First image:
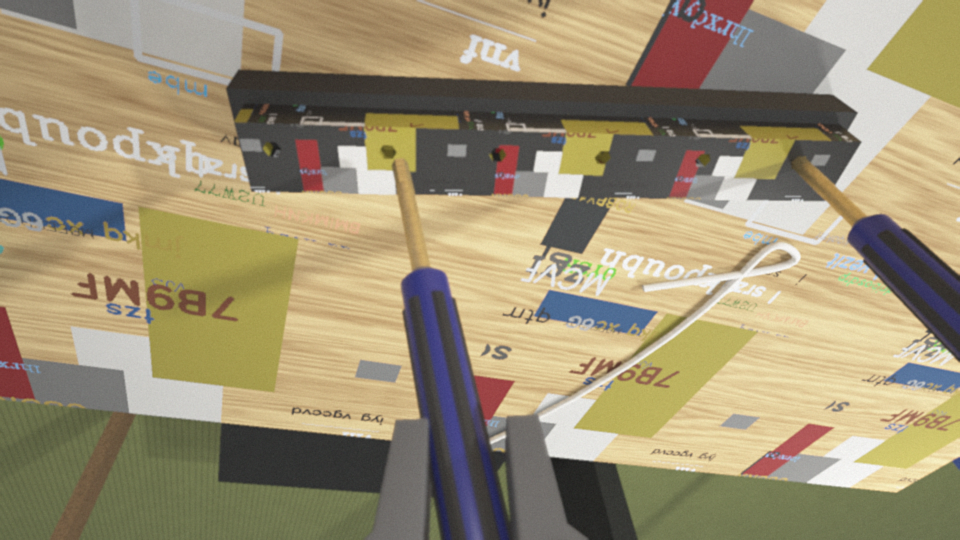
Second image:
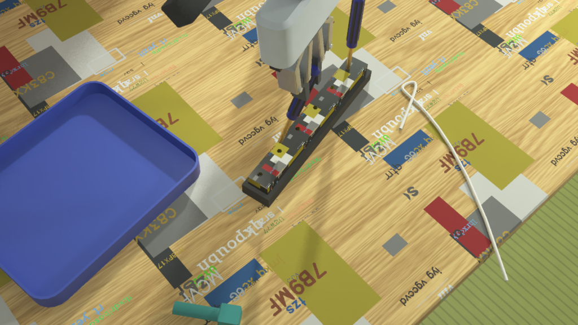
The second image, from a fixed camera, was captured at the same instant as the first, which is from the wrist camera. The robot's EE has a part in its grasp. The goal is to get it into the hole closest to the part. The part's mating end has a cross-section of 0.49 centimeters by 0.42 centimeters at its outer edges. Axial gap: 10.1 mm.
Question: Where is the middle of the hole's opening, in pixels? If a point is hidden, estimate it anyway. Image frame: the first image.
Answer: (387, 152)

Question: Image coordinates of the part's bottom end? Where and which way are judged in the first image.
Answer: (399, 163)

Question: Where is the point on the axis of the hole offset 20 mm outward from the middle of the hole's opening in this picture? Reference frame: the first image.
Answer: (384, 187)

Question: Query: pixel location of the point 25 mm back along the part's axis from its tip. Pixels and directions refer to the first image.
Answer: (412, 226)

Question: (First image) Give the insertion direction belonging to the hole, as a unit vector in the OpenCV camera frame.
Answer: [-0.09, -0.67, 0.74]

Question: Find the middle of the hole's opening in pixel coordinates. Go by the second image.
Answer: (279, 151)

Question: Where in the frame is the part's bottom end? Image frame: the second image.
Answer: (279, 141)

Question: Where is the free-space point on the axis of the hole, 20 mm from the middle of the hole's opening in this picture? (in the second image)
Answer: (279, 139)

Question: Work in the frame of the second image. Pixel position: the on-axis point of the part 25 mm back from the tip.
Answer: (286, 127)

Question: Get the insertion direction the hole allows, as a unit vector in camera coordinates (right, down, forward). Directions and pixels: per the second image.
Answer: [-0.03, 0.55, 0.83]

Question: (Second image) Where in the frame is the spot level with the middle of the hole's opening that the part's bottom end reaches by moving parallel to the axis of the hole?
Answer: (279, 147)

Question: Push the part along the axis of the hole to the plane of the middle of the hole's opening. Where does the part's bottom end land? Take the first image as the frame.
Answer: (400, 146)

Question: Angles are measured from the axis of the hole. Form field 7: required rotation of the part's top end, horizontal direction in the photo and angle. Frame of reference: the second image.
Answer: Left, 15°

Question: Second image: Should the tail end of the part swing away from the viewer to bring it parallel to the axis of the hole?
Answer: No

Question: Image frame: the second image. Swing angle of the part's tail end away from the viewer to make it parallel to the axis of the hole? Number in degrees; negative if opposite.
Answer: -2

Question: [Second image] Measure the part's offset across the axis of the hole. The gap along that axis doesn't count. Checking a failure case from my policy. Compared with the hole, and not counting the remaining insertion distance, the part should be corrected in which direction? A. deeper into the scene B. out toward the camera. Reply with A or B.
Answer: B
